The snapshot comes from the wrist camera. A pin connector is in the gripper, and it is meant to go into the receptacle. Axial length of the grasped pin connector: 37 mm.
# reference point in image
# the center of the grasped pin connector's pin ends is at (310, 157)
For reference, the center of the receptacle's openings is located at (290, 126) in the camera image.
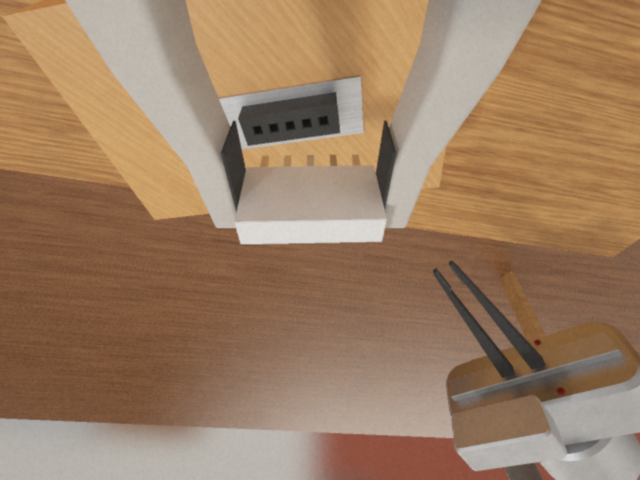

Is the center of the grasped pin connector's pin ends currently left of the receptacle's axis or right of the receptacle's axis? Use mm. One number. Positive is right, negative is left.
9
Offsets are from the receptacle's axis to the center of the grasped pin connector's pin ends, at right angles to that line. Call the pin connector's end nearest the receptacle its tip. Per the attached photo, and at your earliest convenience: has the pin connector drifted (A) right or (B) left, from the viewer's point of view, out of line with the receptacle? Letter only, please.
A
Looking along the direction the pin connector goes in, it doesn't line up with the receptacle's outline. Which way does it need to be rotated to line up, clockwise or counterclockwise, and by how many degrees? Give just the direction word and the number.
counterclockwise 9
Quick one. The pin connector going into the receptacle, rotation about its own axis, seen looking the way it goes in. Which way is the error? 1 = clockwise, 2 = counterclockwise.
1
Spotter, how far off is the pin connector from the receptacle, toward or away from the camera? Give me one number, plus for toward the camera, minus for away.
+12 mm
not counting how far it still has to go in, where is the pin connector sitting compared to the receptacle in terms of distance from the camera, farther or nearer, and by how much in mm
nearer, 12 mm
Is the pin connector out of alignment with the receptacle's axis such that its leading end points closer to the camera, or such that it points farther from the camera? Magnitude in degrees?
0°
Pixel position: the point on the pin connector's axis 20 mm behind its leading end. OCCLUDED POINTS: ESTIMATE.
(310, 193)
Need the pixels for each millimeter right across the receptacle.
2.1
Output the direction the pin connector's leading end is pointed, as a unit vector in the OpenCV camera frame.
[-0.03, -0.74, 0.67]
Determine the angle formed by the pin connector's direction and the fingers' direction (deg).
90
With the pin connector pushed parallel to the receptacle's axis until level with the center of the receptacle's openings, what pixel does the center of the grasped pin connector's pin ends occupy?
(312, 103)
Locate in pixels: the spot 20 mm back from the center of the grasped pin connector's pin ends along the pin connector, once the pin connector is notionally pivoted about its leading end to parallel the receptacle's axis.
(309, 193)
